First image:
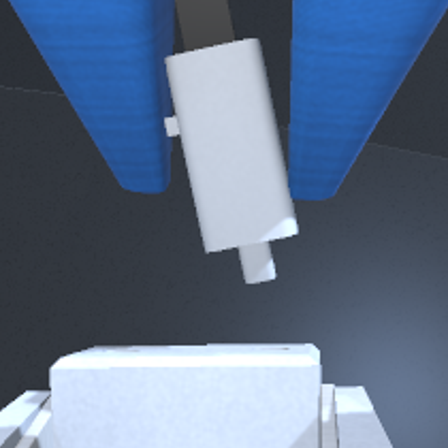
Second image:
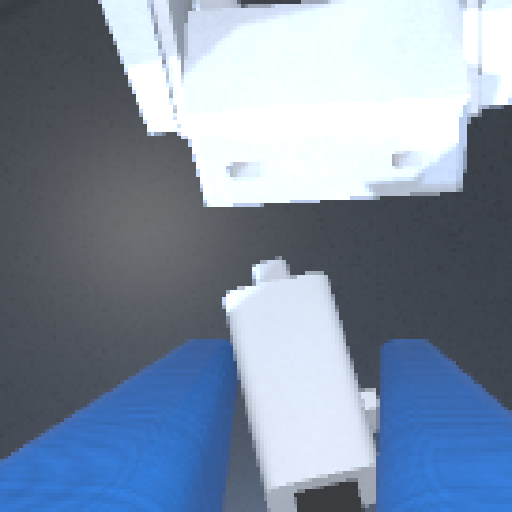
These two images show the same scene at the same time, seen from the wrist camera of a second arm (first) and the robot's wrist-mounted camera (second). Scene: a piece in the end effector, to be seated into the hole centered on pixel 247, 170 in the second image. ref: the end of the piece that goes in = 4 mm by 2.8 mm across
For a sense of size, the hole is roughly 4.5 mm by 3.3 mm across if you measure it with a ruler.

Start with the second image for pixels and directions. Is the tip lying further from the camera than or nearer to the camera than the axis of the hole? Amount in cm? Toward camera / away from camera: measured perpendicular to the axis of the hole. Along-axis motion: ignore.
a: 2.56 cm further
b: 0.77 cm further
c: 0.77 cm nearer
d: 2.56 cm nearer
b
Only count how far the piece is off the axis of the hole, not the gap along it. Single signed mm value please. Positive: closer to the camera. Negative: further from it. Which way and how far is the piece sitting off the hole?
-7.7
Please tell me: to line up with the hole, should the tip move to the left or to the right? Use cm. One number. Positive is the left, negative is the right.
0.25
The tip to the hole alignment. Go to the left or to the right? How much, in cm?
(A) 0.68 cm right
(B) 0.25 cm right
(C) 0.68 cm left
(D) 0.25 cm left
D
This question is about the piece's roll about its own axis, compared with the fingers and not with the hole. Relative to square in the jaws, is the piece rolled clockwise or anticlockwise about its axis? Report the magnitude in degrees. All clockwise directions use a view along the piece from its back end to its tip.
Can't tell exactly from this view: probably between 16.0° clockwise and 28.0° anticlockwise. A closer look or another angle would help.
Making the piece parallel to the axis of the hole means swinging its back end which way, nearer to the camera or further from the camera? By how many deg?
further, 10.3°
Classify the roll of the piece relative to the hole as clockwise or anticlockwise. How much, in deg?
Unclear from this view: somewhere between 9.0° clockwise and 35.0° anticlockwise. A closer look or another angle would help.
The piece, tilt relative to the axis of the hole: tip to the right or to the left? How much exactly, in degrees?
left, 9.5°
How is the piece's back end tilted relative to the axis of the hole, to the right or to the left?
right
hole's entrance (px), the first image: [270, 348]
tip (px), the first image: [261, 280]
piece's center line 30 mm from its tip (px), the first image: [212, 50]
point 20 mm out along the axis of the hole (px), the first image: [268, 182]
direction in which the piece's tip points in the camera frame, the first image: [0.19, 0.94, 0.28]
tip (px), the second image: [269, 267]
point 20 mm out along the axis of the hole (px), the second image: [248, 329]
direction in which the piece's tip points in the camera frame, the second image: [-0.25, -0.75, 0.61]
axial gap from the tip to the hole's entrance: 0.82 cm
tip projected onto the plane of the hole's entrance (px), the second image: [268, 207]
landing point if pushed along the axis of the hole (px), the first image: [261, 343]
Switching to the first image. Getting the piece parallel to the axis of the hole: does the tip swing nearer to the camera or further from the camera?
nearer
